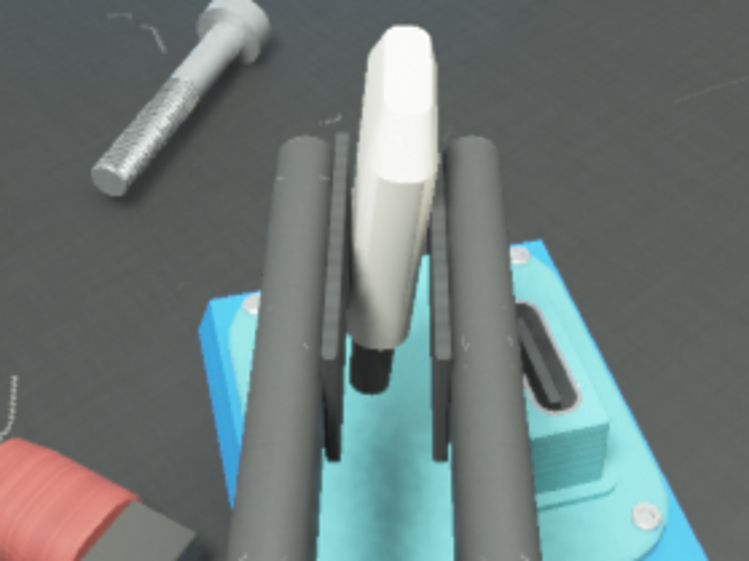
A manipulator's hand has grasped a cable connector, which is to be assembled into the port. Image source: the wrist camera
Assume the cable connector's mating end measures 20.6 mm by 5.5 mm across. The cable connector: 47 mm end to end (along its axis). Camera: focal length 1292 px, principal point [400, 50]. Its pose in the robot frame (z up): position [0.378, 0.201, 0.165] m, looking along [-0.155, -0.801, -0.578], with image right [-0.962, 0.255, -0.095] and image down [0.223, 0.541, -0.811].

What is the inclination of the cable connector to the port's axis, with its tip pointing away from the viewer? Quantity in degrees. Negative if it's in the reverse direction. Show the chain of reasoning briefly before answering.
If it were straight, the cable connector would be seen about 44° from end-on
It's seen about 40° from end-on
Its back end leans 44 - 40 = 4° toward the viewer, so its tip points away from the viewer
=> 4

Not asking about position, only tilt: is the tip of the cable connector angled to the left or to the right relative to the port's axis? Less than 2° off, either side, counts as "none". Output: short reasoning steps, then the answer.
Tip at [370, 334]
30 mm back along its center line: [392, 176]
If it were straight, that would be at [367, 164]
The difference has a component of 25.8 px to the right
At about 8.06 px/mm, that's 25.8 / 8.06 = 3.2 mm
Its back end leans asin(3.2 / 30) = 6° that way, so its tip points to the left
=> Left

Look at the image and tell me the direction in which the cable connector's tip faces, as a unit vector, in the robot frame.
[0.18, -0.09, -0.98]

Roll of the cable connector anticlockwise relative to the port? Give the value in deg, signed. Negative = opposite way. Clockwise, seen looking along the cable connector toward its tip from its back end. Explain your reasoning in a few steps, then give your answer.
Across its tip, its midline runs from [350, 332] to [390, 335]
Matched to the port, that would run from [351, 337] to [389, 331]
So it's rolled about 15° clockwise
=> -15

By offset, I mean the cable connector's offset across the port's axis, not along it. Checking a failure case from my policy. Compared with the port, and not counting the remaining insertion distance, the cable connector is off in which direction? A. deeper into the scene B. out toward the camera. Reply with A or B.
B

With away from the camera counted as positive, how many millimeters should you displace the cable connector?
6.7 mm

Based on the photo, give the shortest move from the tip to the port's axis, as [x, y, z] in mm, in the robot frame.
[-24.3, 1.1, -2.5]

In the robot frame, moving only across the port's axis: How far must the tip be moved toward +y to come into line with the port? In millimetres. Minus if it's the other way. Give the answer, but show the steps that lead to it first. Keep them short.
Move to the right ≈ 23.5 mm, along [-0.94, 0.32, -0.10]
Move away from the viewer ≈ 6.7 mm, along [-0.31, -0.95, -0.03]
y: 23.5 × 0.32 + 6.7 × -0.95 = 1.2 mm
=> 1.2
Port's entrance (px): [536, 355]
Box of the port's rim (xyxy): [498, 303, 577, 411]
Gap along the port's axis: 9.7 mm
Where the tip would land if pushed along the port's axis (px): [371, 382]
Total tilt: 7°
